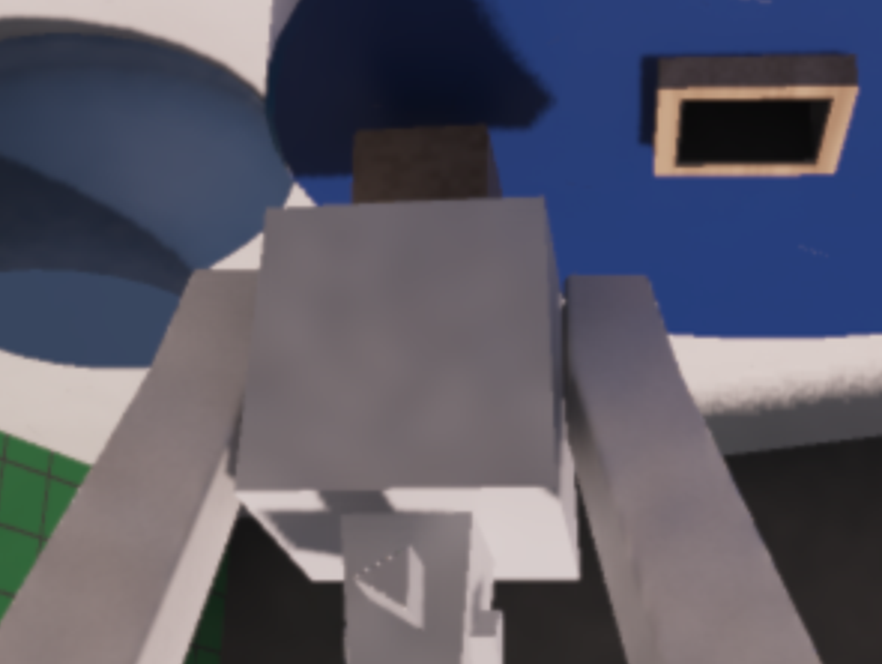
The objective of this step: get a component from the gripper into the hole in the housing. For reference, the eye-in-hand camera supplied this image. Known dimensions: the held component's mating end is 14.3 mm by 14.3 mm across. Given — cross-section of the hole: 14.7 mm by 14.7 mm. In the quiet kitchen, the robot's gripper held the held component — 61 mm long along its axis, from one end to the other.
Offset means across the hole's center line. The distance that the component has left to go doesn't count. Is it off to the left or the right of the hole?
left
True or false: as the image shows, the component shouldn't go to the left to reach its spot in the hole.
True
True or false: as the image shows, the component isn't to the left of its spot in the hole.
False
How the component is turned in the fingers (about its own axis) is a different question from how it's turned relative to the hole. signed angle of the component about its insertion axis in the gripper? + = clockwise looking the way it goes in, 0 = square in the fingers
-7.3°
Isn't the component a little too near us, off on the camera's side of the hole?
No
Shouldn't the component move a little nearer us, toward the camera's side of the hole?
Yes
